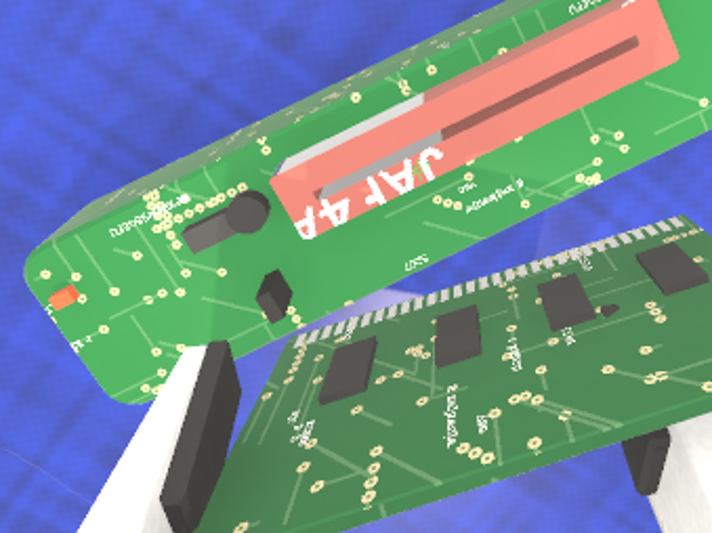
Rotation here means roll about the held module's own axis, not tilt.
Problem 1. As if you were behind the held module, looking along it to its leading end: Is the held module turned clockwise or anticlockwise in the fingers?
anticlockwise
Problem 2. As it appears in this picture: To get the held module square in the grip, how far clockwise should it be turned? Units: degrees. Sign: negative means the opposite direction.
14
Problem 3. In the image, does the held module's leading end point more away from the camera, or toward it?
away
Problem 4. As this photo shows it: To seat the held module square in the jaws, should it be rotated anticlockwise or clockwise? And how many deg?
clockwise, 14°
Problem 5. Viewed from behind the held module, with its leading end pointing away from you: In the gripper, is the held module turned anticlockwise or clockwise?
anticlockwise
